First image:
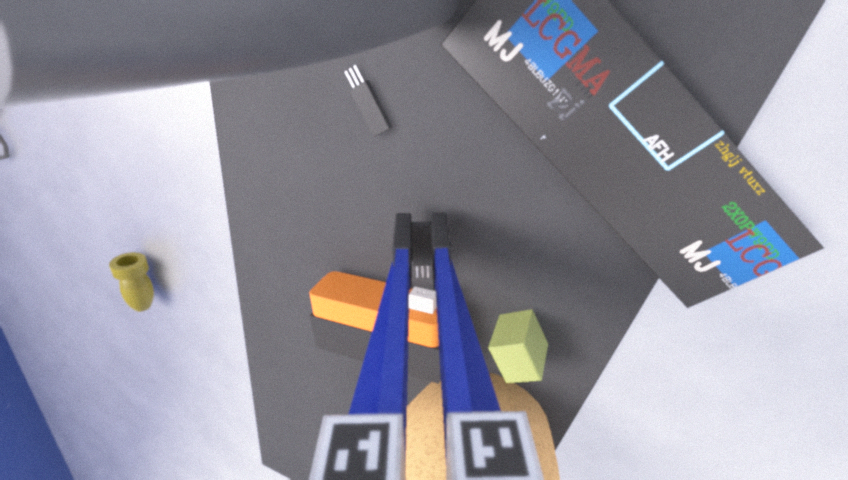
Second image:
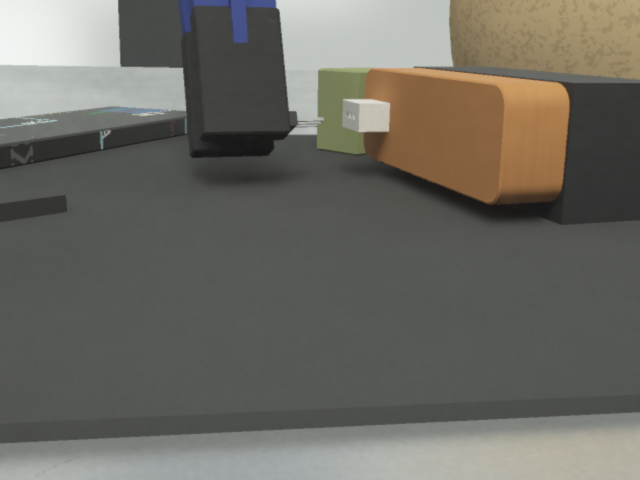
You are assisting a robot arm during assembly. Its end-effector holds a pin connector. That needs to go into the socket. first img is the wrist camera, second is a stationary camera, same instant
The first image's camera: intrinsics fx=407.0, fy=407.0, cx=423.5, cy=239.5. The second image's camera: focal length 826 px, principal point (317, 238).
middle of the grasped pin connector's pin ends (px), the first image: (422, 277)
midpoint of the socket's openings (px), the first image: (423, 293)
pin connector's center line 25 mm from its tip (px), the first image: (421, 230)
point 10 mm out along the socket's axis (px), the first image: (423, 276)
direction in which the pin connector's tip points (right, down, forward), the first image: [0.02, 0.87, 0.49]
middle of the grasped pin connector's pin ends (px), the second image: (320, 122)
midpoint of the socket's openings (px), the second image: (350, 115)
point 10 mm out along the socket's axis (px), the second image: (312, 115)
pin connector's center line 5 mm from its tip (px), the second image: (300, 122)
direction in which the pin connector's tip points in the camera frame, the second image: [0.95, -0.07, 0.31]
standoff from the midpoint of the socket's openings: 8.4 mm
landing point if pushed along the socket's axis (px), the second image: (351, 121)
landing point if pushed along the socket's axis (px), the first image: (422, 291)

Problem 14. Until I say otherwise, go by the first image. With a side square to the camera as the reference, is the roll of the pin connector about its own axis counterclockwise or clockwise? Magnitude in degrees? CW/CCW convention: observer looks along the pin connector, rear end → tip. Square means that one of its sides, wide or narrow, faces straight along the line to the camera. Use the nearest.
Can't tell exactly from this view: somewhere between 18° clockwise and 14° counterclockwise. A closer look or another angle would help.

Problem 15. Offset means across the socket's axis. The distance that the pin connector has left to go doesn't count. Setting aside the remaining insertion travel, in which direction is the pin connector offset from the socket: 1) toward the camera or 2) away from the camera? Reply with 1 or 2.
2

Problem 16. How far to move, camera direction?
1.7 mm toward the camera.

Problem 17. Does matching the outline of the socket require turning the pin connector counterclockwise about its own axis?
no

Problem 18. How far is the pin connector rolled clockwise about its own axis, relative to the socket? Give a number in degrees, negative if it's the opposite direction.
-22

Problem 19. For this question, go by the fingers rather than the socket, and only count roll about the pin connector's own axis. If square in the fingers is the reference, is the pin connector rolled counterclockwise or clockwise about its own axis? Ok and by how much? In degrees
0°
